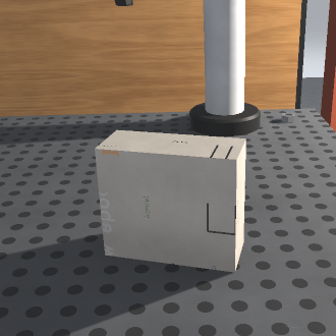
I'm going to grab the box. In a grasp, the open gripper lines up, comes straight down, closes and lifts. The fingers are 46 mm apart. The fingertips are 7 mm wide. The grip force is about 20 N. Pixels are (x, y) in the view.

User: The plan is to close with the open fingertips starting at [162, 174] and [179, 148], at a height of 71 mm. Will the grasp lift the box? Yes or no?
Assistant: Yes
